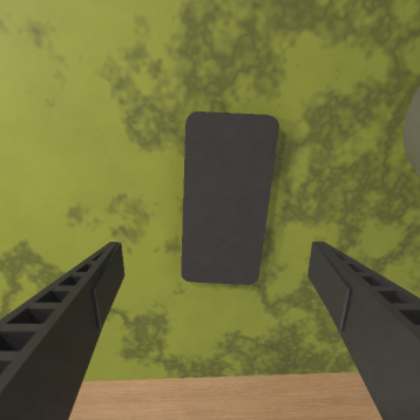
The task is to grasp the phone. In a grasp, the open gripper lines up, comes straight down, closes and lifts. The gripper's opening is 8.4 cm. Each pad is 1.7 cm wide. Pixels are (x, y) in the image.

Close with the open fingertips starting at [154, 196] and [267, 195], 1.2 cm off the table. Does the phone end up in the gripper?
No
